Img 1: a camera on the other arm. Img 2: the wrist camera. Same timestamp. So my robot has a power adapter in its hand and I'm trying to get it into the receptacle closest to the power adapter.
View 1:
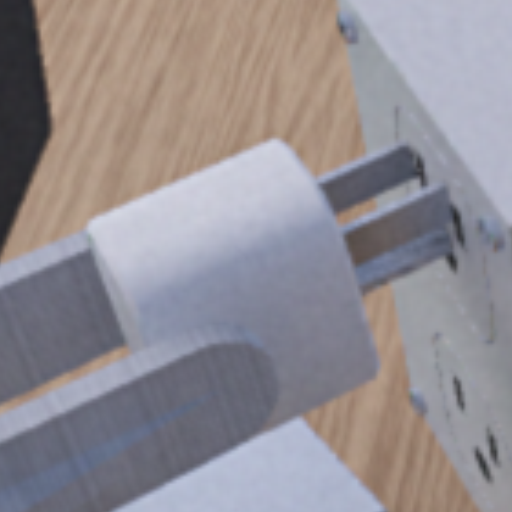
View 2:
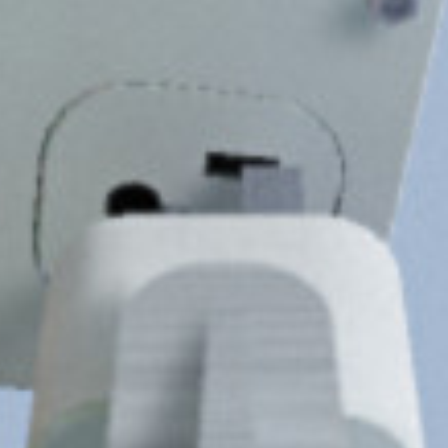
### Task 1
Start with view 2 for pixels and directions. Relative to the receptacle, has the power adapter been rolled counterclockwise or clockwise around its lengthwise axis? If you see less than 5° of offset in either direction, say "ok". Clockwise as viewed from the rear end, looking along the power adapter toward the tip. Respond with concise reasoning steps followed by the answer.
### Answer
Across its tip, its midline runs from (149, 219) to (299, 219)
Matched to the receptacle, that would run from (150, 211) to (298, 228)
So it's rolled about 8° counterclockwise
So: Counterclockwise

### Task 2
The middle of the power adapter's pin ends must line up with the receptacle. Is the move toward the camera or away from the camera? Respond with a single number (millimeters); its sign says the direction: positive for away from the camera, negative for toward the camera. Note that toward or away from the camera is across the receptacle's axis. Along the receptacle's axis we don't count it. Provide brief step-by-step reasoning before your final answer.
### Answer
View 2: tip at (224, 219), receptacle at (186, 212)
View 1: tip at (438, 206), receptacle at (443, 224)
Let g be the gap along the axis, d the offset away from view 2's camera, and s the offset to the right in view 2
s ≈ 4.1 mm
In view 2 it looks 0.9 mm out along the axis: 0.53 g + 0.84 d - 0.02 s = 0.9
In view 1 it looks -0.3 mm out along the axis: 0.98 g - 0.18 d - 0.13 s = -0.3
Solving: g = 0.4 mm, d = 0.9 mm
So: -0.9

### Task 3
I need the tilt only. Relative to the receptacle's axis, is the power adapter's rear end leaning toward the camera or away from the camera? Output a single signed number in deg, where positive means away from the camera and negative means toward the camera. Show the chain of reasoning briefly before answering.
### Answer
Tip at (224, 219)
10 mm back along its center line: (224, 273)
If it were straight, that would be at (227, 270)
The difference has a component of 2.3 px away from the camera
At about 7.87 px/mm, that's 2.3 / 7.87 = 0.3 mm
Its rear end leans asin(0.3 / 10) = 2° that way, so its tip points toward the camera
So: 2
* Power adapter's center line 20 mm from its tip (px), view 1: (311, 265)
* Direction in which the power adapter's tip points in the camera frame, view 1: [0.86, -0.37, 0.35]
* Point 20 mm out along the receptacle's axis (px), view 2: (189, 319)
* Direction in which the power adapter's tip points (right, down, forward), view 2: [0.00, -0.63, 0.78]
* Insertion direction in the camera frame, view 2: [-0.03, -0.60, 0.80]
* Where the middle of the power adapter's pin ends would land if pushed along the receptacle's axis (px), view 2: (224, 217)
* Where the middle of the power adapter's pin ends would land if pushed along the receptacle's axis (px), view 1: (441, 204)

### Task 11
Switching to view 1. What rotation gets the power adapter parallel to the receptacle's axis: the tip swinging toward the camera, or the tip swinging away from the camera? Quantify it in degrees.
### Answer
0°
